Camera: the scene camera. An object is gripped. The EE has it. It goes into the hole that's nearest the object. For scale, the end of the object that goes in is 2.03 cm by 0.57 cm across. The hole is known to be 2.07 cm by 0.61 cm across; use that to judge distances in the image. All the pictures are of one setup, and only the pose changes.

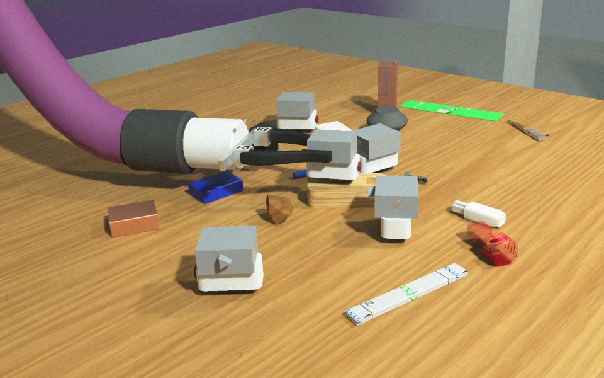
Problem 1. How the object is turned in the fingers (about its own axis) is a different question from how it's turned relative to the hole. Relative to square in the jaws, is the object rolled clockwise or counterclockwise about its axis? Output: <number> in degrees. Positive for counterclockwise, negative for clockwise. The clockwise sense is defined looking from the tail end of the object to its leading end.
0

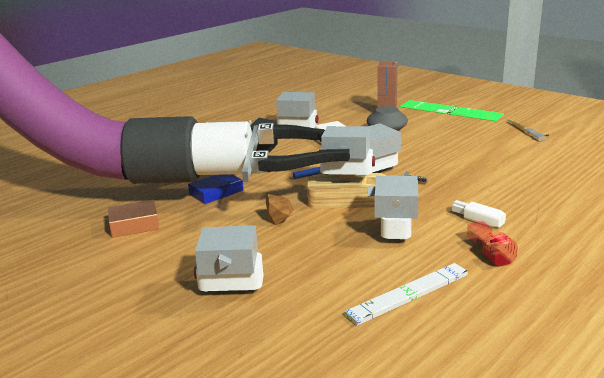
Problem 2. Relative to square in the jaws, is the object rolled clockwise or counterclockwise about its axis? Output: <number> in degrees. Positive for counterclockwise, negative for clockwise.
-8
